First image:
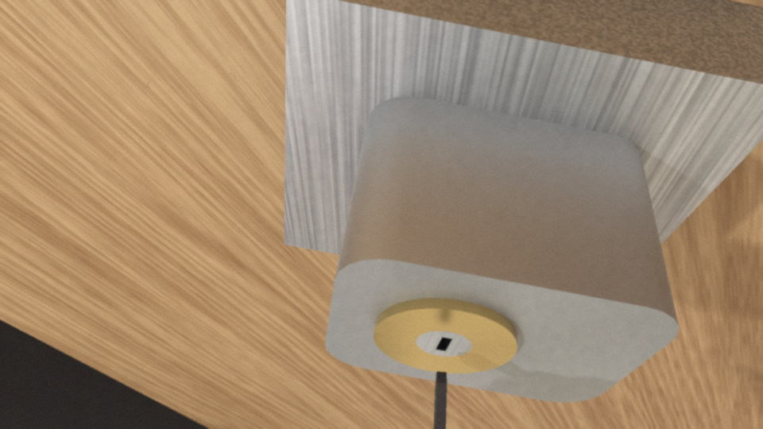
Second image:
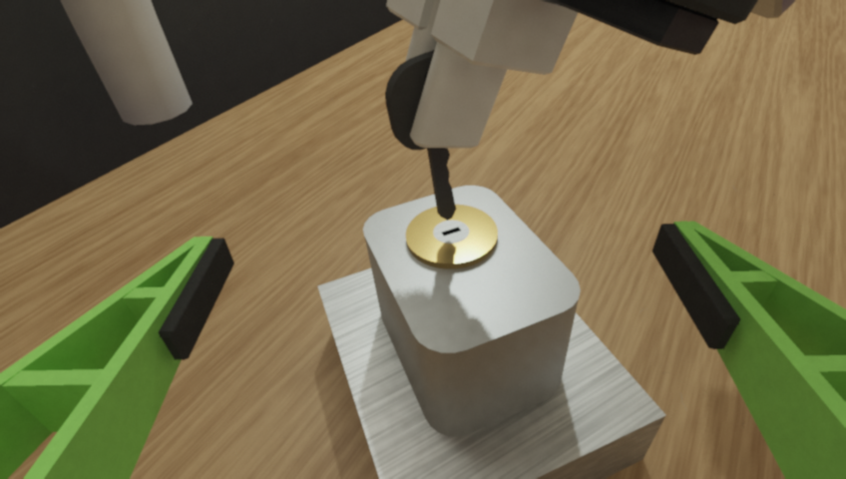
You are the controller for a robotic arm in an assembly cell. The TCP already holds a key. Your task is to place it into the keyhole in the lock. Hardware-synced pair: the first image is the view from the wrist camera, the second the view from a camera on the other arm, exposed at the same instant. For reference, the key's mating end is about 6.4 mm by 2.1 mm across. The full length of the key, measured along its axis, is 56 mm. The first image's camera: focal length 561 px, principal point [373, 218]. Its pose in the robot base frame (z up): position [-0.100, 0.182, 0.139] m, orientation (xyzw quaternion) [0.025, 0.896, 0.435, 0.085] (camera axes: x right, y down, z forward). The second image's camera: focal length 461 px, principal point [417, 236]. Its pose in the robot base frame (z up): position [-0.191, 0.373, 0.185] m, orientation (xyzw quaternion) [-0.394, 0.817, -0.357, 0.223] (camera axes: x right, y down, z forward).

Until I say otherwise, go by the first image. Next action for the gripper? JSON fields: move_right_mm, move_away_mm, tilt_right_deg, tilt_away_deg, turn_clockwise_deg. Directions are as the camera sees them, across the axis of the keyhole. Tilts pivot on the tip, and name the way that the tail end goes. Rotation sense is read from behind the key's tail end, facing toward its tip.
{"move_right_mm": 0.2, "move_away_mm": -0.8, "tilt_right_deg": -2, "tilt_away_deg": -6, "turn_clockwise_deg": 8}
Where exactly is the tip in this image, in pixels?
[441, 373]
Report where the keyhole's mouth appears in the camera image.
[443, 344]
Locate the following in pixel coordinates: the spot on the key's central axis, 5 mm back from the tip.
[440, 396]
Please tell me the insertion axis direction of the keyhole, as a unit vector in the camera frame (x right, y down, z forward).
[0.13, -0.78, 0.61]
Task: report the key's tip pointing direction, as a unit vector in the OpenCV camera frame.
[0.09, -0.84, 0.53]
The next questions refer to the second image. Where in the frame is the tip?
[448, 217]
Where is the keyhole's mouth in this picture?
[451, 231]
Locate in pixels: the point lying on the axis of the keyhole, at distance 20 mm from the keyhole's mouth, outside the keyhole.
[448, 183]
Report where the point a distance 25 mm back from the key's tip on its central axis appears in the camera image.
[439, 156]
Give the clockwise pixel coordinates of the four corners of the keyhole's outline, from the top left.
[441, 232], [458, 226], [461, 230], [443, 236]
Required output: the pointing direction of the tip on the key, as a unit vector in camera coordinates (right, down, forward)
[0.15, 0.69, 0.70]
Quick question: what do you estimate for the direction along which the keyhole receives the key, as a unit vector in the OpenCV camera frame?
[0.08, 0.76, 0.65]
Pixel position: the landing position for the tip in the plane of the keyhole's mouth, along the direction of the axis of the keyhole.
[449, 232]
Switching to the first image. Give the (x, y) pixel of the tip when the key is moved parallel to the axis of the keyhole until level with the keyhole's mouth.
[442, 345]
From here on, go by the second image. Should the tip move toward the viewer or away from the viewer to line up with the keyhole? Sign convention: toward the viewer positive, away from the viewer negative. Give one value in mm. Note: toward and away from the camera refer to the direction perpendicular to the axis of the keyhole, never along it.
-0.3
